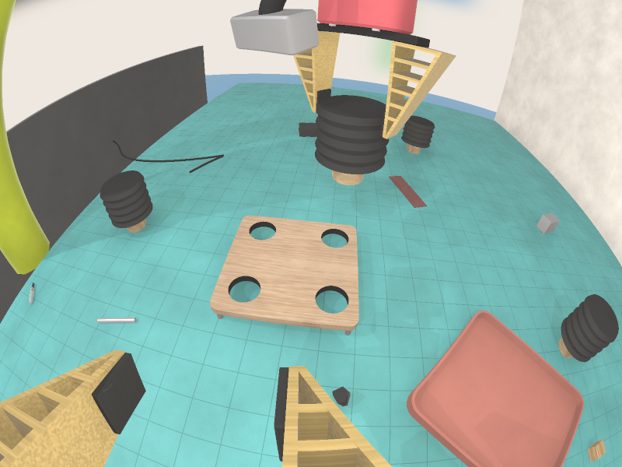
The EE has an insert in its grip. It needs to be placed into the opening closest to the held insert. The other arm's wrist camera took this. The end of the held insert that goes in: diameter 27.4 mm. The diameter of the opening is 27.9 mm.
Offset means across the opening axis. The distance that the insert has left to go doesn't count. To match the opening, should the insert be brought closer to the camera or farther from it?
Closer
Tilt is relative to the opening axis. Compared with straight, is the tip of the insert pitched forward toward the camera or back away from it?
The tip is pitched back away from the camera.
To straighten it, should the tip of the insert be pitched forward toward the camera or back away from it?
The tip should be pitched forward toward the camera.
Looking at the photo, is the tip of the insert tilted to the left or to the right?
To the right.
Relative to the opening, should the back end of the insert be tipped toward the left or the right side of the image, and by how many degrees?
Toward the right side, 2 degrees
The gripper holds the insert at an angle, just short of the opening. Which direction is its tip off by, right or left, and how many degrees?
Right, 2 degrees
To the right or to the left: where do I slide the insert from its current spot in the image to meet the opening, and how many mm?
To the left, 2.9 mm
